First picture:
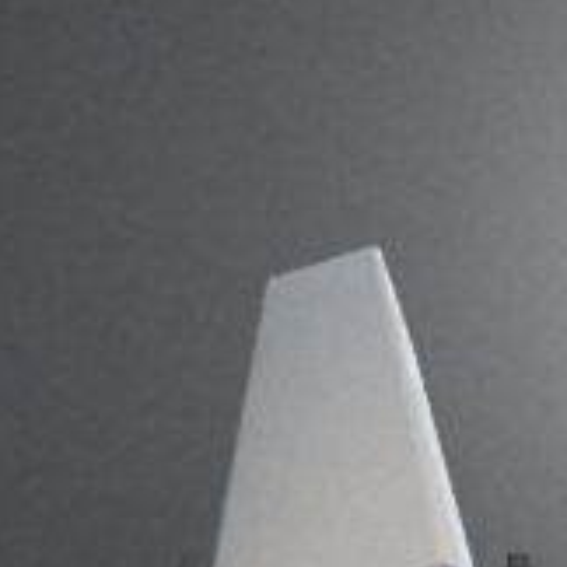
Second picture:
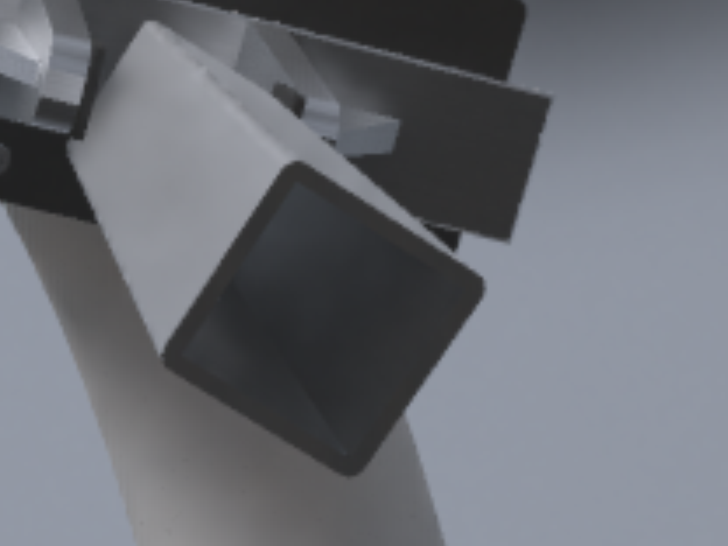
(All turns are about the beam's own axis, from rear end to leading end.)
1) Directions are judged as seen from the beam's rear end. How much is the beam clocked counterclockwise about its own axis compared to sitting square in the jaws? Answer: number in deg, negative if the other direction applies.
18
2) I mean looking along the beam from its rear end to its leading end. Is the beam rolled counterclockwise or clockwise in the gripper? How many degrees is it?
Counterclockwise, 18 degrees
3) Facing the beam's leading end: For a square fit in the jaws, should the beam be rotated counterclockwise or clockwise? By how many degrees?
Counterclockwise, 18 degrees
